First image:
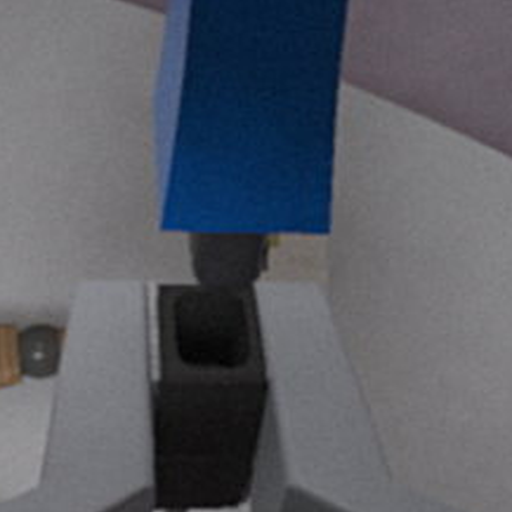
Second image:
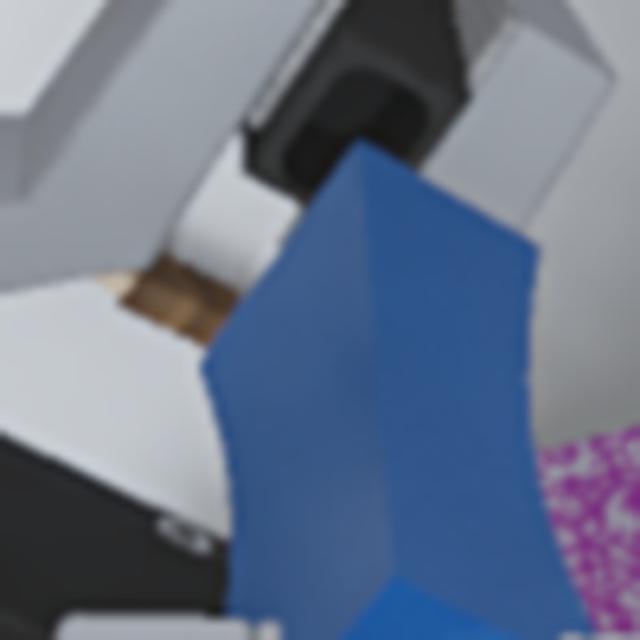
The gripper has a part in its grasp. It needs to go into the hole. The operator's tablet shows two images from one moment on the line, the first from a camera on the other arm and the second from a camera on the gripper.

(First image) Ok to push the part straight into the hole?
Yes. It's lined up and straight, so slide it straight in.
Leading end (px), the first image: [221, 265]
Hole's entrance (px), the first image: [211, 328]
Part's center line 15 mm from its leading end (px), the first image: [239, 116]
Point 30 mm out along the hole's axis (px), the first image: [244, 34]
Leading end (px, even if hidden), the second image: [359, 209]
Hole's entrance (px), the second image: [355, 139]
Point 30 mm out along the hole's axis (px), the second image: [377, 399]
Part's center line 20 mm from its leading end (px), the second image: [373, 391]
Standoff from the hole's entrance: 8.5 mm
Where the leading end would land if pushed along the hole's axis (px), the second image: [353, 146]
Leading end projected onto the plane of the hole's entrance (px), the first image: [213, 332]
